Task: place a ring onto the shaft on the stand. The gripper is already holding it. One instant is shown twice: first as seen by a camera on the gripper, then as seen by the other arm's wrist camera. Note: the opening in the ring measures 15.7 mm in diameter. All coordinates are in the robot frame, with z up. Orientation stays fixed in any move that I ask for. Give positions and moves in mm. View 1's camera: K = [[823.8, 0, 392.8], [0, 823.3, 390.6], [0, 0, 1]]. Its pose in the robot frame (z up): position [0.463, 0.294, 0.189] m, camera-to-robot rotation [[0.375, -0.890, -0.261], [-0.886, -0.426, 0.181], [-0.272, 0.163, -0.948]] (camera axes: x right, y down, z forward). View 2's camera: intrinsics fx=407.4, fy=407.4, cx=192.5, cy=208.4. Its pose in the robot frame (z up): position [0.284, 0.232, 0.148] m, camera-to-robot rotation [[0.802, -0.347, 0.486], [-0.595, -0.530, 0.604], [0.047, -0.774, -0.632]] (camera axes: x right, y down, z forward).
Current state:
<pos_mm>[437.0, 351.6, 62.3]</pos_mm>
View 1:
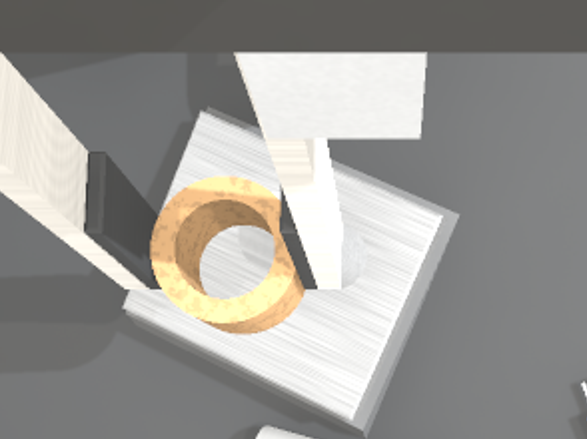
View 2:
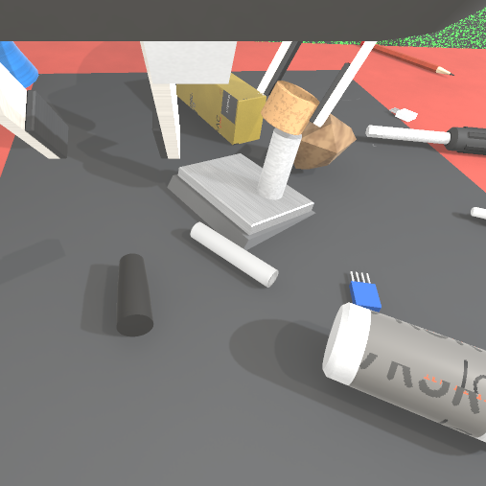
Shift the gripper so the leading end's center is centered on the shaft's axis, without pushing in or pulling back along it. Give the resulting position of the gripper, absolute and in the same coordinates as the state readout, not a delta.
[445.0, 351.5, 61.2]
